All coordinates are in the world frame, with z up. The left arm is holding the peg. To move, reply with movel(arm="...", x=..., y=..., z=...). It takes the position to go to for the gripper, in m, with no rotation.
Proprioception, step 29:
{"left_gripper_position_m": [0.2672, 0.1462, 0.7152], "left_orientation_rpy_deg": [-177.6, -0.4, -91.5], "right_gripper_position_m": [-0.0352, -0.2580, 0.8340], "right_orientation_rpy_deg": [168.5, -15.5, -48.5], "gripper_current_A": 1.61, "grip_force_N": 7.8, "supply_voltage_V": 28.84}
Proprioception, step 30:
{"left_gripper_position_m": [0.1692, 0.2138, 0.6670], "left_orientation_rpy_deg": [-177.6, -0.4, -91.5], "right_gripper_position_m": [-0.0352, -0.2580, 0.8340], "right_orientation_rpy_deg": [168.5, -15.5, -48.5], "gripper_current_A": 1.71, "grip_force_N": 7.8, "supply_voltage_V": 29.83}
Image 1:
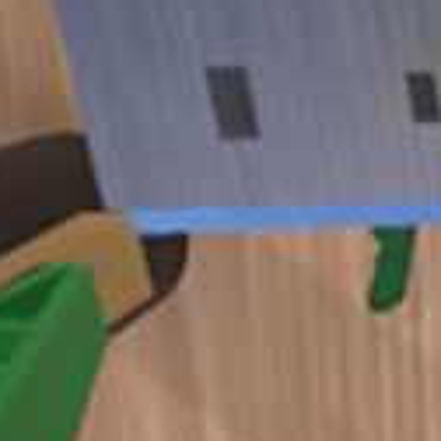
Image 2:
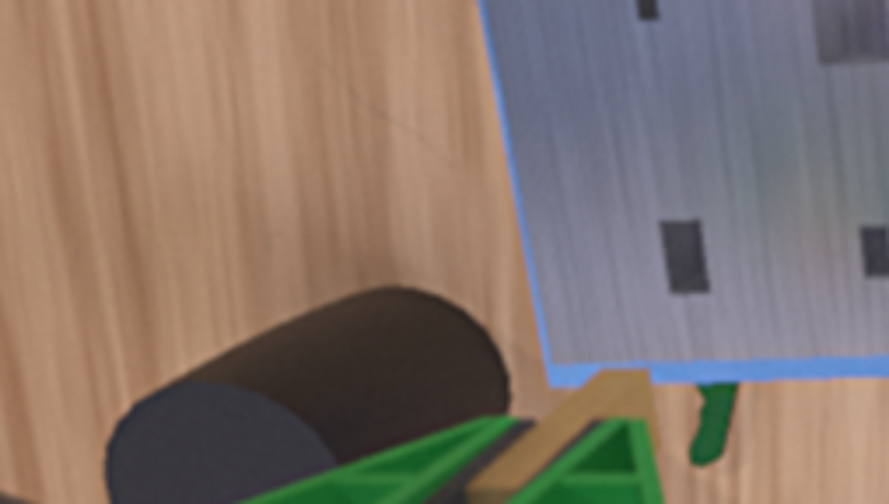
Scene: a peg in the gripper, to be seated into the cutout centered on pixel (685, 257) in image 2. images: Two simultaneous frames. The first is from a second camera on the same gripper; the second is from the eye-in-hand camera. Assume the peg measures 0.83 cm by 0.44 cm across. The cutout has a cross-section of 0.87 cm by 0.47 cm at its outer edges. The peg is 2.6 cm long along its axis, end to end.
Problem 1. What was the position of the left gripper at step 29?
[0.2672, 0.1462, 0.7152]
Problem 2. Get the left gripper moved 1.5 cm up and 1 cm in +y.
movel(arm="left", x=0.1692, y=0.2238, z=0.6820)
